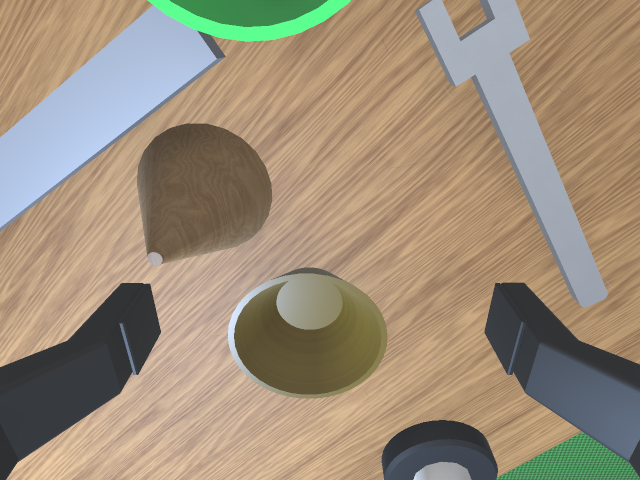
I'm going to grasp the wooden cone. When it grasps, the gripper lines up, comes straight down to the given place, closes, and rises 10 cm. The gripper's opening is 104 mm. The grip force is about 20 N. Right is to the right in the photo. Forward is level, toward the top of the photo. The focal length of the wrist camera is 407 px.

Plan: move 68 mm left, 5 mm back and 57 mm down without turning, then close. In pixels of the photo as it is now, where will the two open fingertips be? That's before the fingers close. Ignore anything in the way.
(53, 240) and (287, 240)

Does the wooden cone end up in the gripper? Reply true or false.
true

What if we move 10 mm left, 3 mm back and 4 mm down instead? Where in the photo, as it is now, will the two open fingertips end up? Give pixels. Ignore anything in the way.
(131, 308) and (450, 308)

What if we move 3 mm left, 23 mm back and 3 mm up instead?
(156, 371) and (470, 371)

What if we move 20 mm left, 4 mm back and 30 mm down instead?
(135, 269) and (406, 268)

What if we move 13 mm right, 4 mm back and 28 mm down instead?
(220, 273) and (495, 273)

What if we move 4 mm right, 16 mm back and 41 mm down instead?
(208, 281) and (456, 281)

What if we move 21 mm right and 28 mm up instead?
(200, 374) and (615, 375)

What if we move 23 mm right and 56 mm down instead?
(255, 231) and (495, 231)

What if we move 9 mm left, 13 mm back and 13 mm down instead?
(150, 318) and (443, 317)
